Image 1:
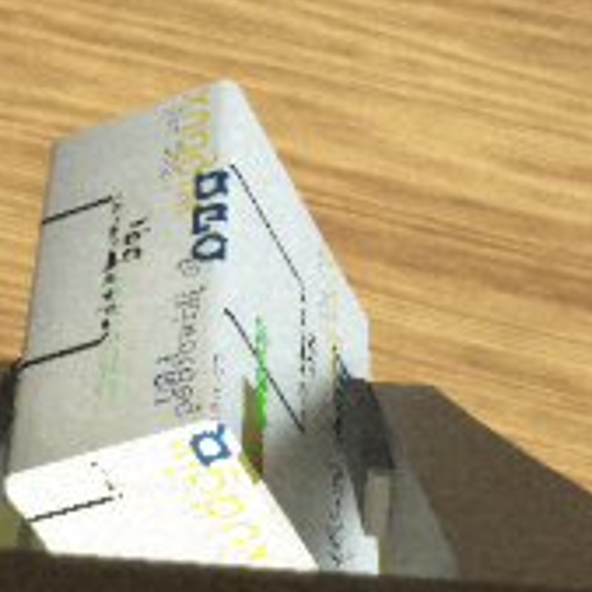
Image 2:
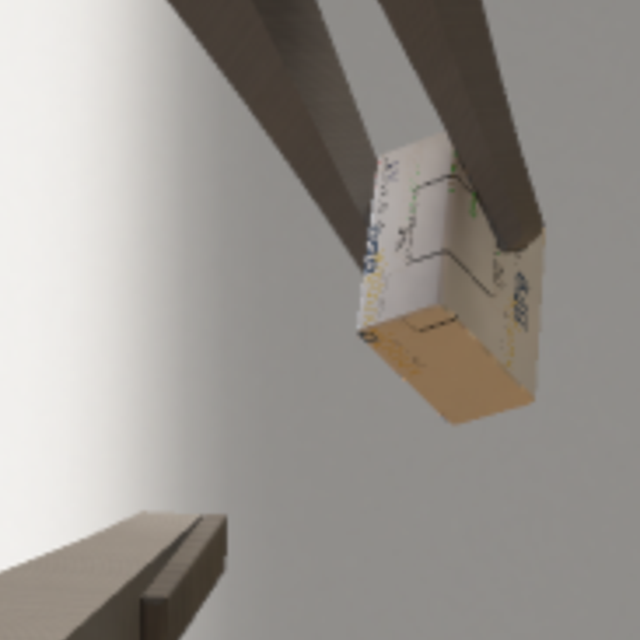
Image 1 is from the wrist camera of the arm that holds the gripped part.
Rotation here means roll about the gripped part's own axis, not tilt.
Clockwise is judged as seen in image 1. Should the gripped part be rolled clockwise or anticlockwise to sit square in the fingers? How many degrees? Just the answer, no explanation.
27° clockwise
